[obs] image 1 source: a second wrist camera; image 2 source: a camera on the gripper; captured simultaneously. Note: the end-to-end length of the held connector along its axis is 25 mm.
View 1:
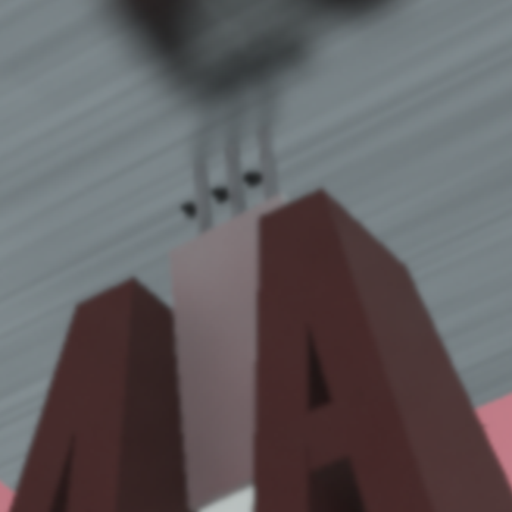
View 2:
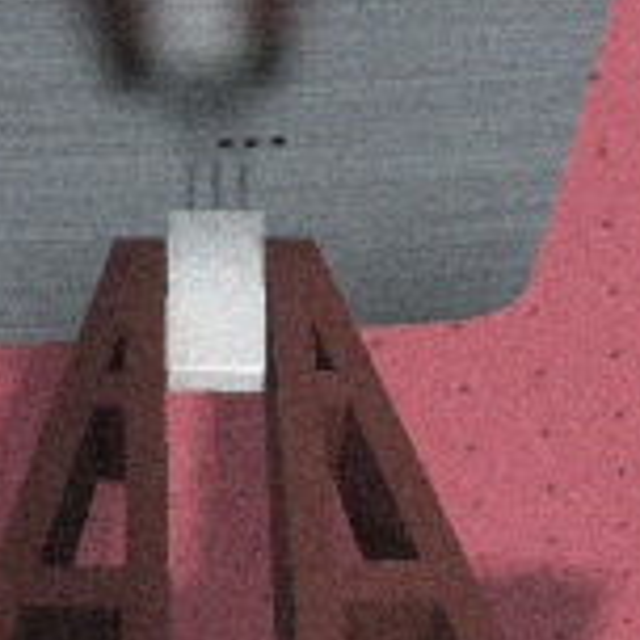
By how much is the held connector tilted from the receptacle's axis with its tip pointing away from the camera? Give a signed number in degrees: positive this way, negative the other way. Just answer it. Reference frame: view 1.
-3
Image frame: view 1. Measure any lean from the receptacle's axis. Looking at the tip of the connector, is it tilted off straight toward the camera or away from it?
Toward
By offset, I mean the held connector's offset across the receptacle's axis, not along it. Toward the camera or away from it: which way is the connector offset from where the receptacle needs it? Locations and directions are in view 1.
Toward
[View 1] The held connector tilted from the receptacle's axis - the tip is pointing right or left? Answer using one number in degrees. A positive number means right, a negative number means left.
-7
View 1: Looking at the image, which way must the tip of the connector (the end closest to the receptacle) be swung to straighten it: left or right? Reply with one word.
right
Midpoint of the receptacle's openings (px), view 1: (222, 195)
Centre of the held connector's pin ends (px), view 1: (231, 149)
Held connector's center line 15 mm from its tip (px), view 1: (253, 344)
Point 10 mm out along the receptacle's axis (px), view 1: (216, 316)
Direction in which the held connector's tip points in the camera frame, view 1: [-0.05, -0.63, 0.77]
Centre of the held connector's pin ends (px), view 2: (216, 169)
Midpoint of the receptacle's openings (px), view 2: (251, 143)
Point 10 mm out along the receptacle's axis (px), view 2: (259, 229)
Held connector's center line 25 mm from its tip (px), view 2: (214, 379)
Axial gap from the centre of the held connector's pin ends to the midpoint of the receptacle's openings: 0.4 mm
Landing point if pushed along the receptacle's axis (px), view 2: (216, 166)
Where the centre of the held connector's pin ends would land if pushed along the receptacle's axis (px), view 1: (232, 145)
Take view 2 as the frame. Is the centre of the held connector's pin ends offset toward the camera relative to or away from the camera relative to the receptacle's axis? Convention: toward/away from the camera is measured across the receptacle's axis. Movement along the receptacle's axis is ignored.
Away
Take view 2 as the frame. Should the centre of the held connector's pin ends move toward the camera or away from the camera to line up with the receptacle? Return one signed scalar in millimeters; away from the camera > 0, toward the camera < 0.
-3.1
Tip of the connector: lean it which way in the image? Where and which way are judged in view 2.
Left
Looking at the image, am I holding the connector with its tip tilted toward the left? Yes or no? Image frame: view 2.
No
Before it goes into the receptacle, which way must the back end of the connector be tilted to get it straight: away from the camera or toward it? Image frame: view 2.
The back end must be tilted 7° away from the camera.
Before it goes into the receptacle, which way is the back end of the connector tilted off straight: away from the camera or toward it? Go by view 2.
The back end is tilted 7° toward the camera.
